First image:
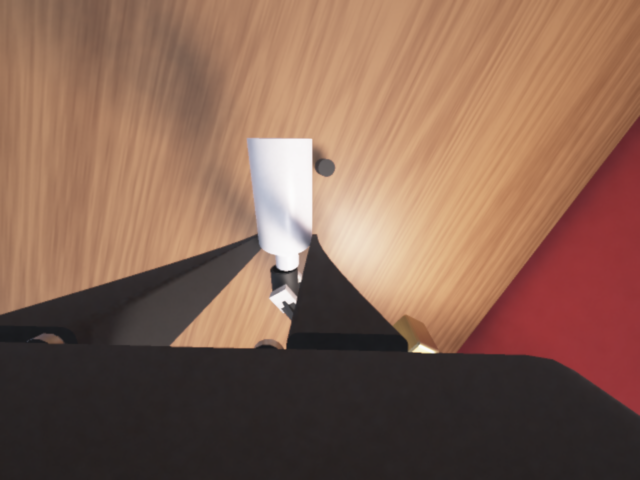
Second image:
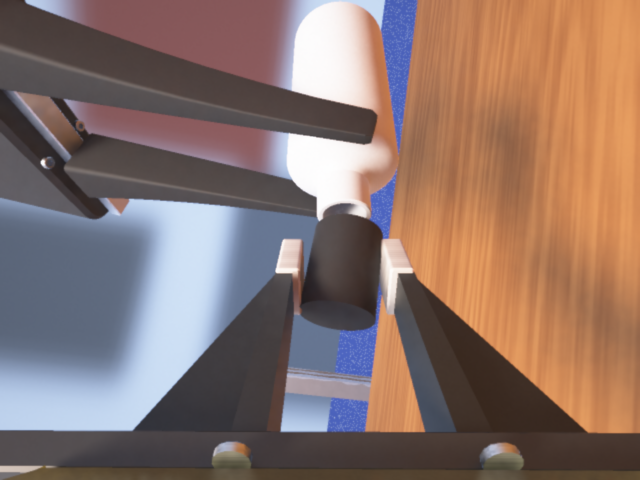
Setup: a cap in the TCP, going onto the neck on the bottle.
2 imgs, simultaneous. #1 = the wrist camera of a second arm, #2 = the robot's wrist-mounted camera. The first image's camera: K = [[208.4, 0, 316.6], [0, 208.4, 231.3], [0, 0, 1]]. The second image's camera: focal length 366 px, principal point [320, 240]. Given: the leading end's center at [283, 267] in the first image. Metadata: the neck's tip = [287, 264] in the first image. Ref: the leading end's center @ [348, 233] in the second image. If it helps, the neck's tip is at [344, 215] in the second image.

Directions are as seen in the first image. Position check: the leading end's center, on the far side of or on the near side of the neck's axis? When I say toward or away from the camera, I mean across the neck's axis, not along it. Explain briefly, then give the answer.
The first image: leading end at [283, 267], neck at [287, 264]
The second image: leading end at [348, 233], neck at [344, 215]
Let g be the gap along the axis, d the offset away from the first image's camera, and s the offset to the right in the first image
s ≈ -2.9 mm
In the first image it looks 2.8 mm out along the axis: 0.84 g - 0.55 d - 0.01 s = 2.8
In the second image it looks 1.2 mm across the axis (right is positive): 0.97 d + 0.25 s = 1.2
Solving: g = 4.6 mm, d = 2.0 mm
Final answer: Far side

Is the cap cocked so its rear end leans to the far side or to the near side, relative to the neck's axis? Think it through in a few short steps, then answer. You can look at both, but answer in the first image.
Leading end at [283, 267]
10 mm back along its center line: [284, 279]
If it were straight, that would be at [284, 278]
The difference has a component of 1.2 px to the near side
At about 0.77 px/mm, that's 1.2 / 0.77 = 1.6 mm
Its rear end leans asin(1.6 / 10) = 9° that way, so its leading end points to the far side
Final answer: Near side

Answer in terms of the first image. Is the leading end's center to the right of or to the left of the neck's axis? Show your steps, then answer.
Leading end at [283, 267], neck at [287, 264]
Gap along the axis ≈ 4.6 mm
Pushed straight on, it lands at [283, 263]
Its miss has a component of 3.7 px left
Scale that way ≈ 1.31 px/mm
Offset = 3.7 / 1.31 = 2.8 mm
Final answer: Left
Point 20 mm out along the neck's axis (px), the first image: [288, 284]
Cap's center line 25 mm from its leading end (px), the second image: [338, 306]
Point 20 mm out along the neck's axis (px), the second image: [346, 273]
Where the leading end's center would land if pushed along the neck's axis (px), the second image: [348, 221]

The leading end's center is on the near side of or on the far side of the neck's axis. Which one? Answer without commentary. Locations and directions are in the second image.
Far side

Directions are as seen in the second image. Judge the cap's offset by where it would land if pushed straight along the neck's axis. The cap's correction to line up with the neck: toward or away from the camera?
Toward
